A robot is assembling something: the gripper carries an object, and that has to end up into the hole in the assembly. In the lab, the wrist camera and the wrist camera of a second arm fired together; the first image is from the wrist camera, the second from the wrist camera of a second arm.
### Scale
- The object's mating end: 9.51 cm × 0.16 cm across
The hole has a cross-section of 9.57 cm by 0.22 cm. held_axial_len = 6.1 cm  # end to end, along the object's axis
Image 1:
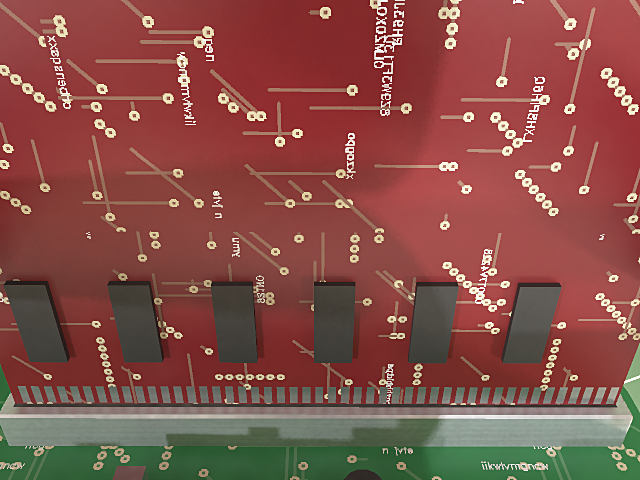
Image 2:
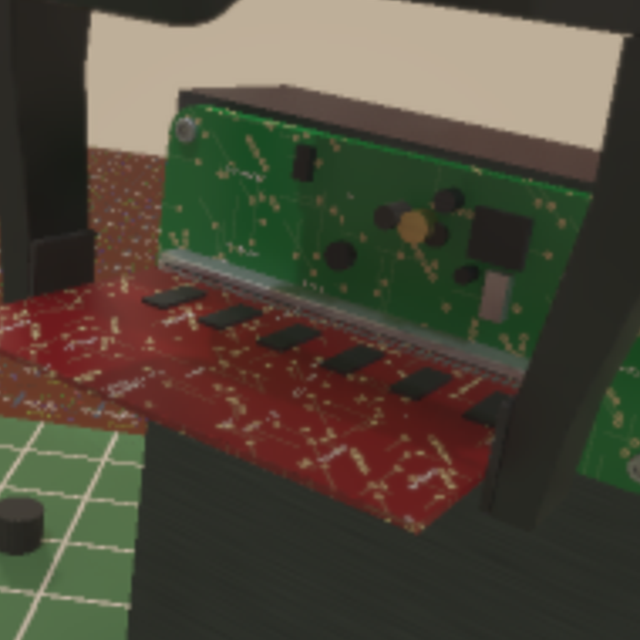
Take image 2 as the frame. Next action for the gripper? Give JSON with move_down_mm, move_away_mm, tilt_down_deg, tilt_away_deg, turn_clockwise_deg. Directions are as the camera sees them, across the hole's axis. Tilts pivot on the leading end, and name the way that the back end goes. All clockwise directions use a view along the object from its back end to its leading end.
{"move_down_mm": 0.0, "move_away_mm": 0.0, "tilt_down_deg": 0, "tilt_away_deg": 0, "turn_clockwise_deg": 0}
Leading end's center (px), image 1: (316, 400)
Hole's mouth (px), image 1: (316, 401)
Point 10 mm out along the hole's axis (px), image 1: (316, 355)
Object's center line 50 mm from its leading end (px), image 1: (317, 96)
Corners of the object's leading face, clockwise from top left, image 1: (34, 396), (596, 397), (600, 405), (30, 404)
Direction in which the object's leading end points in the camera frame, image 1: [-0.01, 0.84, 0.54]
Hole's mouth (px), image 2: (346, 328)
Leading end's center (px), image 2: (346, 328)
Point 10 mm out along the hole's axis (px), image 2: (320, 338)
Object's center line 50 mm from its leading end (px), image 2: (189, 394)
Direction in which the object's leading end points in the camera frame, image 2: [0.54, -0.19, 0.82]
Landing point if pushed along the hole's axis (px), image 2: (346, 328)
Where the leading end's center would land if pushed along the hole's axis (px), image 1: (316, 401)
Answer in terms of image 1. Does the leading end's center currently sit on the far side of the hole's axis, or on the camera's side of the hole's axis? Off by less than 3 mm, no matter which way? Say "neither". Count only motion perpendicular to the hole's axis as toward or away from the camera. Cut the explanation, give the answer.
neither
